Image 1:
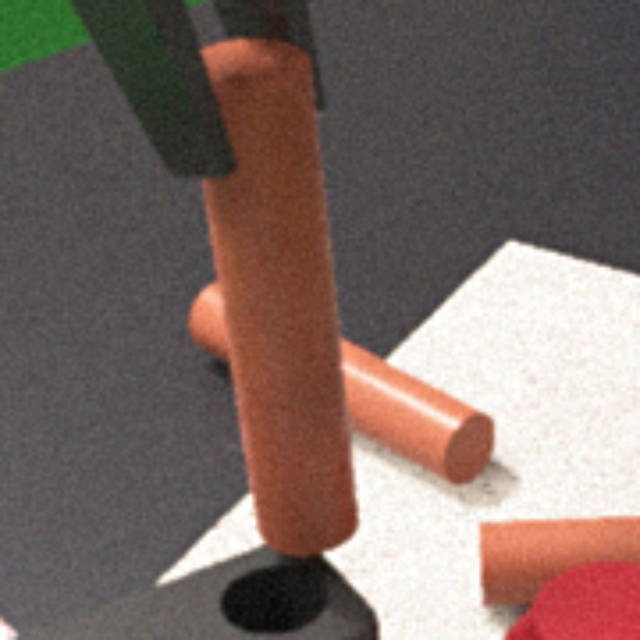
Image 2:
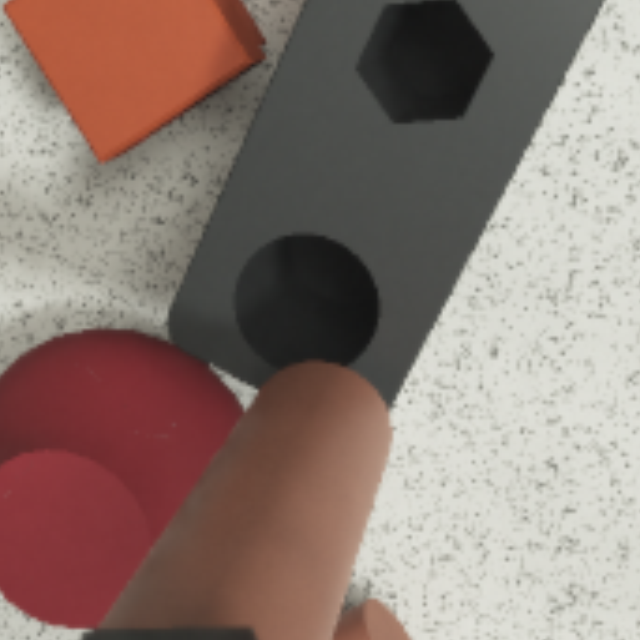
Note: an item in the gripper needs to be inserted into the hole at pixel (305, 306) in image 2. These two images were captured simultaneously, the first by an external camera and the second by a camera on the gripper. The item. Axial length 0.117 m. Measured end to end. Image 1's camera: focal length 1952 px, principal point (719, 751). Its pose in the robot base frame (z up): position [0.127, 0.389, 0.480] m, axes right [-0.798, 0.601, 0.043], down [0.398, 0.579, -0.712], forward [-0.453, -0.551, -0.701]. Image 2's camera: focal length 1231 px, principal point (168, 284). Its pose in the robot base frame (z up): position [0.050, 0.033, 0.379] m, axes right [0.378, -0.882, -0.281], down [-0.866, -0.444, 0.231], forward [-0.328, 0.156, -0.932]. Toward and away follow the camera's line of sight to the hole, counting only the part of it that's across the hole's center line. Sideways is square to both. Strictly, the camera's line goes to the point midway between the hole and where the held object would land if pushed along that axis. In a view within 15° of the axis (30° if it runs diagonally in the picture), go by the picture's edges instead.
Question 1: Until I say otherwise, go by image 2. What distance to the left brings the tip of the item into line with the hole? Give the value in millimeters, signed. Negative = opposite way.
13
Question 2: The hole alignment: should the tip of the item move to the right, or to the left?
left
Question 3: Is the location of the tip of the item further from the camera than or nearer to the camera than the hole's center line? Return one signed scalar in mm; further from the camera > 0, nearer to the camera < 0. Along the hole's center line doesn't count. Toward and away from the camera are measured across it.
16
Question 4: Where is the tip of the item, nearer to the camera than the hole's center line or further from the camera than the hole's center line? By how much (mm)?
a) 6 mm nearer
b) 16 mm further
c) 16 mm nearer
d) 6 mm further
b
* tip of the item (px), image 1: (308, 523)
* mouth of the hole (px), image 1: (274, 599)
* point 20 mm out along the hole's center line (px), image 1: (264, 534)
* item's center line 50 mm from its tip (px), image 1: (285, 349)
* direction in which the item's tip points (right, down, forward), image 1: [-0.04, 0.71, 0.70]
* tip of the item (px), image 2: (319, 430)
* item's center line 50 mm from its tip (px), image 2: (258, 556)
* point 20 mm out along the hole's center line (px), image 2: (283, 336)
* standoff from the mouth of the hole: 8 mm
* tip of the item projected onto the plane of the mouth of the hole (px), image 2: (327, 415)
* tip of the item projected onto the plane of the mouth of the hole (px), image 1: (312, 549)
